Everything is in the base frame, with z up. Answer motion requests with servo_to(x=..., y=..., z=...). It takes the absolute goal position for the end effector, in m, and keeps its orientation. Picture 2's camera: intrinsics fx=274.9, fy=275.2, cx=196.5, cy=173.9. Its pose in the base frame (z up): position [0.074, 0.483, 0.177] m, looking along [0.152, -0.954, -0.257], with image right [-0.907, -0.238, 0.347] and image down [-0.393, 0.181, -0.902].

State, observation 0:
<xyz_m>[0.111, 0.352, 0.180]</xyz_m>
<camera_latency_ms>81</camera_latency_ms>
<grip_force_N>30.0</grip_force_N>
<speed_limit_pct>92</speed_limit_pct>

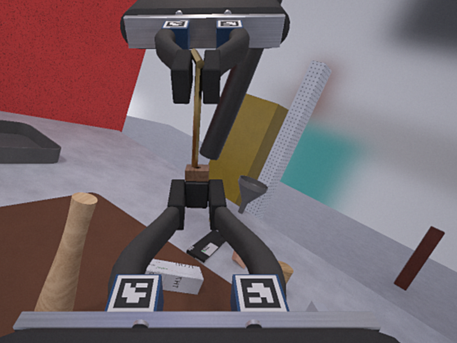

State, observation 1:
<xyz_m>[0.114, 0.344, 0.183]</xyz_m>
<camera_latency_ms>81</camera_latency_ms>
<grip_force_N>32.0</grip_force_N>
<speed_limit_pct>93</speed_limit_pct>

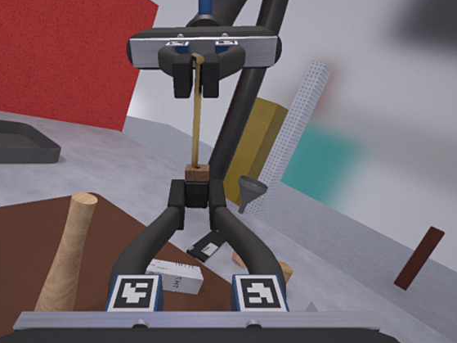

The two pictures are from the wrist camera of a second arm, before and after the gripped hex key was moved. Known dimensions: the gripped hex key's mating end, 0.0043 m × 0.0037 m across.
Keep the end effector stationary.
servo_to(x=0.114, y=0.344, z=0.183)
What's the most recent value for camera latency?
81 ms
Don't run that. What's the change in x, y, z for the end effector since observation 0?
[0.003, -0.008, 0.003]
